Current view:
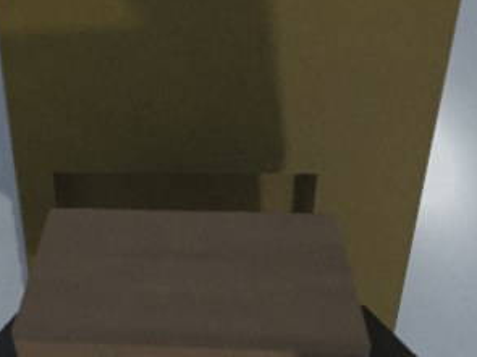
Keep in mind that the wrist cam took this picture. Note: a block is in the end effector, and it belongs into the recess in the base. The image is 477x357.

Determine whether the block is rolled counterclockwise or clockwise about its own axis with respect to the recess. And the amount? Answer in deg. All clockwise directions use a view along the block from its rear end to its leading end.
Counterclockwise, 1.7°
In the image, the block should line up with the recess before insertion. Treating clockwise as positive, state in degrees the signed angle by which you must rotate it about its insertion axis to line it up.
+1.7°
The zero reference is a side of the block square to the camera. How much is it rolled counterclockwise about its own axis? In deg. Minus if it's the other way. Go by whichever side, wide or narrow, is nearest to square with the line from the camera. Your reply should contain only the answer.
2.0
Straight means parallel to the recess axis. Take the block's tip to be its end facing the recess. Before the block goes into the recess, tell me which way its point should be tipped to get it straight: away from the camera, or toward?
Away
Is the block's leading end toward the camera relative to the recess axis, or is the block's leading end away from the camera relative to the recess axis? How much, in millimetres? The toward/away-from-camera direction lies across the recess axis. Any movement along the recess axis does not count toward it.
Toward, 4.8 mm
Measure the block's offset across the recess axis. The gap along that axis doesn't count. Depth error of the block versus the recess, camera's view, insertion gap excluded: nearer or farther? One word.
nearer
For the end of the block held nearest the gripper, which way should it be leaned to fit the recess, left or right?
right
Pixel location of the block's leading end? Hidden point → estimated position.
[192, 278]
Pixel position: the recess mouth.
[184, 249]
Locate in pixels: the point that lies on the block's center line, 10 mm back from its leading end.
[191, 339]
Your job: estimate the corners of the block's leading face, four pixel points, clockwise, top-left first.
[56, 208], [330, 213], [315, 341], [78, 332]
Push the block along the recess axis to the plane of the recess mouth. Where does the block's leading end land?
[191, 230]
